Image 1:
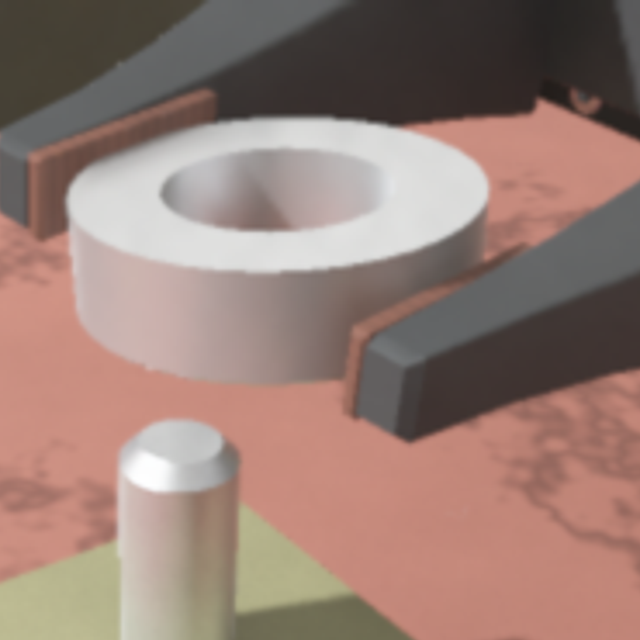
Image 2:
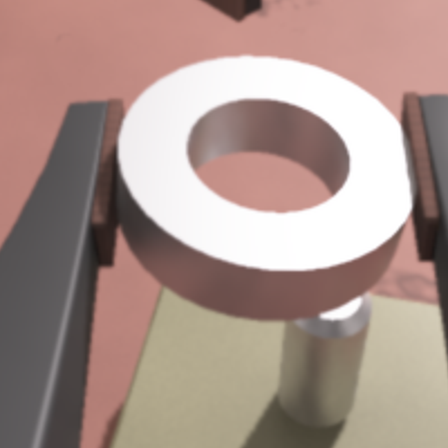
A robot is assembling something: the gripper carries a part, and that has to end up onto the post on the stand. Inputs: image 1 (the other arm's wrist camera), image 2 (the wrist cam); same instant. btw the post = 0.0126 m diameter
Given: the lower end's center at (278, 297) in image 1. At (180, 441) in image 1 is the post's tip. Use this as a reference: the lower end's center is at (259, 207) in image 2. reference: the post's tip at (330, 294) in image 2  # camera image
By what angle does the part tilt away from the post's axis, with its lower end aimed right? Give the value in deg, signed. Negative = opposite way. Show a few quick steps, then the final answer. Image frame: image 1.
Lower end at (278, 297)
10 mm back along its center line: (276, 188)
If it were straight, that would be at (283, 191)
The difference has a component of 6.9 px left
At about 11.34 px/mm, that's 6.9 / 11.34 = 0.6 mm
Its tail end leans asin(0.6 / 10) = 3° that way, so its lower end points right
Answer: 3
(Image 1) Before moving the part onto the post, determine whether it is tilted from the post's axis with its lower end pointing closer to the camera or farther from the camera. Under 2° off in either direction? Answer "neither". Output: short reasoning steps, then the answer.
If it were straight, the part would be seen about 64° from end-on
It's seen about 67° from end-on
Its tail end leans 67 - 64 = 3° farther from the camera, so its lower end points closer to the camera
Answer: closer
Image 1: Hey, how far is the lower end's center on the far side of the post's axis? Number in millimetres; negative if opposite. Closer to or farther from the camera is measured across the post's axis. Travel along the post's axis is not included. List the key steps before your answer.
Image 1: lower end at (278, 297), post at (180, 441)
Image 2: lower end at (259, 207), post at (330, 294)
Let g be the gap along the axis, d the offset away from image 1's camera, and s the offset to the right in image 1
s ≈ 9.0 mm
In image 1 it looks 13.1 mm out along the axis: 0.86 g + 0.51 d - 0.01 s = 13.1
In image 2 it looks 9.8 mm out along the axis: 0.63 g - 0.47 d - 0.62 s = 9.8
Solving: g = 19.4 mm, d = -6.8 mm
Answer: -6.8
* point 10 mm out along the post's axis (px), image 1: (181, 352)
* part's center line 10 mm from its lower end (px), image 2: (269, 152)
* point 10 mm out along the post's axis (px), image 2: (337, 249)
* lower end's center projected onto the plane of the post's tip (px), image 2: (253, 300)
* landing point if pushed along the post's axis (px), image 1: (268, 479)
